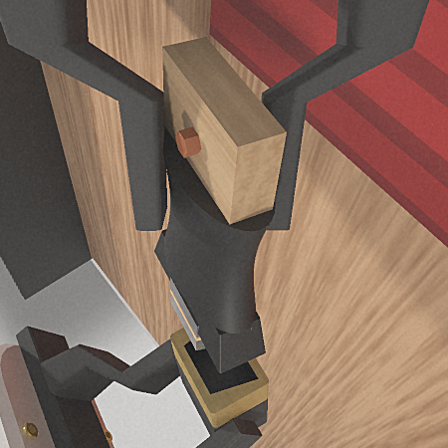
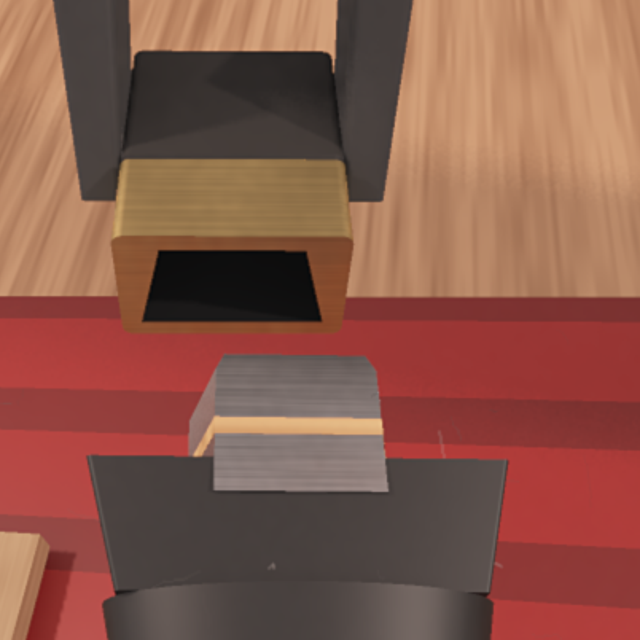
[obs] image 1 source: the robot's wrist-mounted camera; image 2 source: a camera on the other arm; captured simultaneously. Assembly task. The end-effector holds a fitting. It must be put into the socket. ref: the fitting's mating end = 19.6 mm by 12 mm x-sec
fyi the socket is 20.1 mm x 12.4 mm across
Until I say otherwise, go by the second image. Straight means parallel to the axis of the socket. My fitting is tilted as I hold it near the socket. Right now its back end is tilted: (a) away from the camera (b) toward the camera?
a
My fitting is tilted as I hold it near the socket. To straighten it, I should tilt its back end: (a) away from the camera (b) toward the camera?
b
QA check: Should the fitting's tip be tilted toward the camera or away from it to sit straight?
The tip should be tilted 7° away from the camera.
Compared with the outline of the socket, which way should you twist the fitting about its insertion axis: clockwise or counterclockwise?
Twist it counterclockwise.
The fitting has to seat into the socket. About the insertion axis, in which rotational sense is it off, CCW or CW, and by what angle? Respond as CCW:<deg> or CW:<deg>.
CW:2
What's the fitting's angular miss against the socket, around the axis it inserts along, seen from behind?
2 degrees clockwise
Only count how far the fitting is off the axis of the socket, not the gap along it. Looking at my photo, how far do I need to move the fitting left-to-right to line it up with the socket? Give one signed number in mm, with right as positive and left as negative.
-5.7 mm
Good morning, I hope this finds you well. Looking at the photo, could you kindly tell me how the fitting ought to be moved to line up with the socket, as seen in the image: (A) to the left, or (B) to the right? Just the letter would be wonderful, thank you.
A
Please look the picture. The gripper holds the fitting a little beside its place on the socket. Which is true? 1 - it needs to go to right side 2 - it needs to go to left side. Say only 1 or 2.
2
